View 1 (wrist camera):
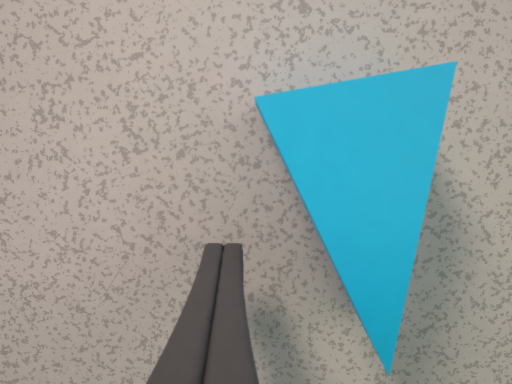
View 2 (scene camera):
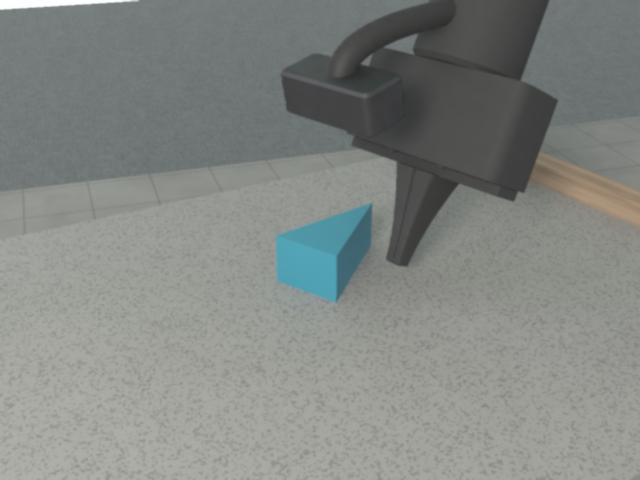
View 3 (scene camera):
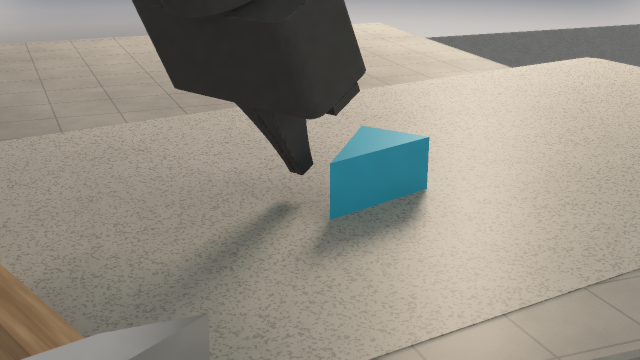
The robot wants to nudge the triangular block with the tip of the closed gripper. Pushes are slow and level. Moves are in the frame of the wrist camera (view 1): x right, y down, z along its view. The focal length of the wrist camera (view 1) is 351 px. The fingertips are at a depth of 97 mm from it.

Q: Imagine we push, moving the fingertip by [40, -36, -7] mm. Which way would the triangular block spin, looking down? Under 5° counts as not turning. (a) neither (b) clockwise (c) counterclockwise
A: b

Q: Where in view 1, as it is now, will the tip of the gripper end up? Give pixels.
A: [377, 117]
